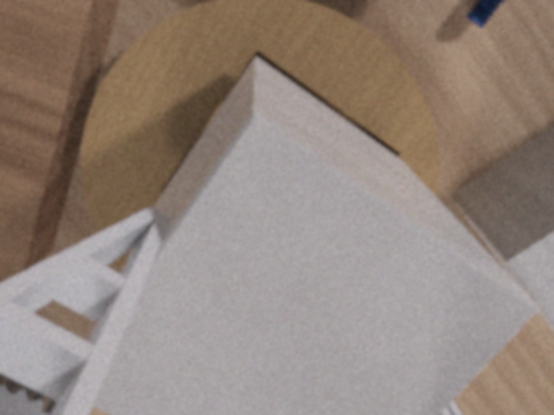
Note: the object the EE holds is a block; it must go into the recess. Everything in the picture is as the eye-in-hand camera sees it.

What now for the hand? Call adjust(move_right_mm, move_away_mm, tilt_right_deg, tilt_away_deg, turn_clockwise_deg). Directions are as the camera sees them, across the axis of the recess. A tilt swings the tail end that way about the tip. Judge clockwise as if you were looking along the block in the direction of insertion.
adjust(0.4, 0.0, -2, 1, 0)
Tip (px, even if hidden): (278, 181)
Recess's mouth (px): (279, 172)
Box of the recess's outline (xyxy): [160, 49, 400, 279]
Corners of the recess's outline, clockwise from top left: (257, 49), (400, 153), (298, 279), (160, 192)
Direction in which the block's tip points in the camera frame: [-0.04, -0.31, 0.95]
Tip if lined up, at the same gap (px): (279, 181)
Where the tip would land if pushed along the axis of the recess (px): (278, 173)
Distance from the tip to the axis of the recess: 0.4 mm
